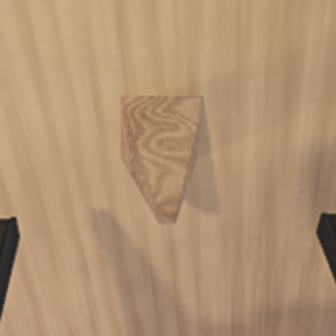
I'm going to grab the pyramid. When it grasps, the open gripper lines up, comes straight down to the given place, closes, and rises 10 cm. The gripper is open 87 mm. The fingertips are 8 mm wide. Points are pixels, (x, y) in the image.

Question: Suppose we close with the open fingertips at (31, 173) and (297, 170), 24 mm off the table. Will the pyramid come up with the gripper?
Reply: Yes.
